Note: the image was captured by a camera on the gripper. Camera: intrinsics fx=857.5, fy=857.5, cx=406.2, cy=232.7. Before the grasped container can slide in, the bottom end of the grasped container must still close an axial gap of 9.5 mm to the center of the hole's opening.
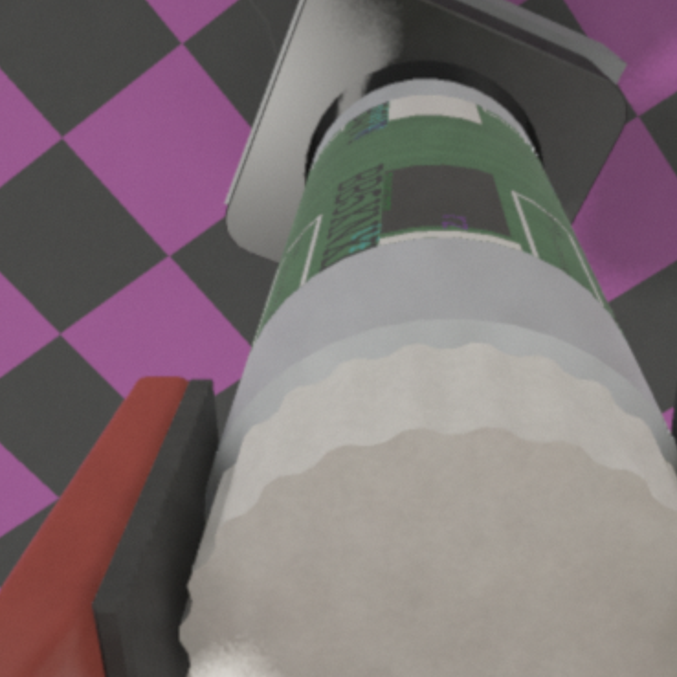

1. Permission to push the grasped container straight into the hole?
Yes. It's lined up and straight, so guide it straight in.
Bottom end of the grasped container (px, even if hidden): (425, 190)
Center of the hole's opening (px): (424, 180)
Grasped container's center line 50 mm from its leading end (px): (432, 302)
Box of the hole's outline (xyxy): [304, 60, 543, 288]
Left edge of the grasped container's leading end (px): (321, 196)
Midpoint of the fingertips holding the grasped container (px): (443, 470)
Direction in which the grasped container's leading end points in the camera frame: [0.00, -0.38, 0.93]
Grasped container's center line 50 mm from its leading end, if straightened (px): (431, 302)
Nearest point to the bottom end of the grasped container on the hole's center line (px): (425, 195)
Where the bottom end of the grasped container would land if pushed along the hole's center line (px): (424, 175)
